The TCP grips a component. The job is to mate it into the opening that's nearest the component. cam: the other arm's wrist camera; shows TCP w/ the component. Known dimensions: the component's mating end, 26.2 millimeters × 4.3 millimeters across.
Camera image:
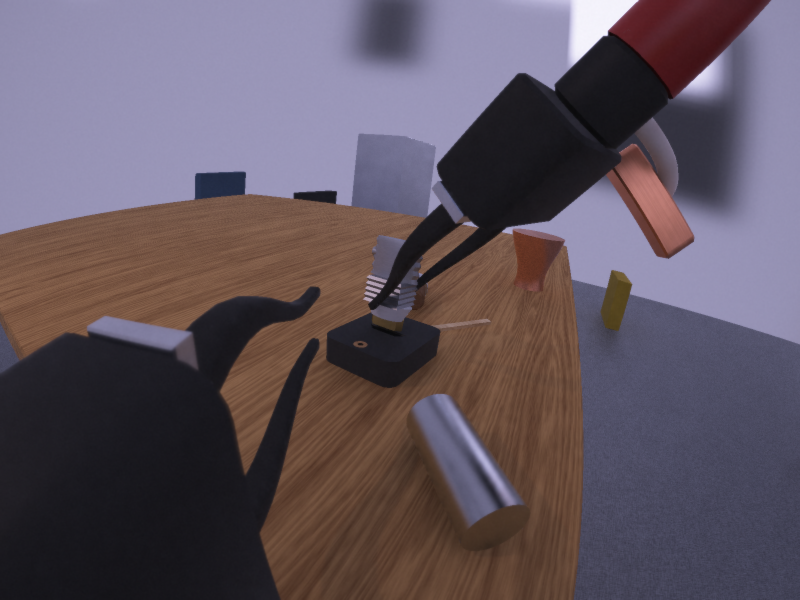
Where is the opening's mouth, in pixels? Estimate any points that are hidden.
(385, 330)

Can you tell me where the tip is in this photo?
(384, 326)

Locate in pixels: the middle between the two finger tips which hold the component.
(388, 302)

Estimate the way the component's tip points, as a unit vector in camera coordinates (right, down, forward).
[-0.18, 0.95, 0.24]

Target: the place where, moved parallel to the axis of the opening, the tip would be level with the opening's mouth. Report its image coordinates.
(384, 329)

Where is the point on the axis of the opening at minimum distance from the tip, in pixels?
(386, 327)

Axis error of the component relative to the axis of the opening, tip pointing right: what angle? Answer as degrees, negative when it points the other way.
-4

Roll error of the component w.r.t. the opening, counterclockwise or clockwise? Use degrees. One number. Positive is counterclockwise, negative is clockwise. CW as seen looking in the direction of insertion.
2

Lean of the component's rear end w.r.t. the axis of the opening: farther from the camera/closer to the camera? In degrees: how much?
6 degrees farther

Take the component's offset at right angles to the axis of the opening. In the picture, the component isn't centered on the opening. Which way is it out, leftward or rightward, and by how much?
Leftward, 1 mm

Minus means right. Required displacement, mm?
-1 mm

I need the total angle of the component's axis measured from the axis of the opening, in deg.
7
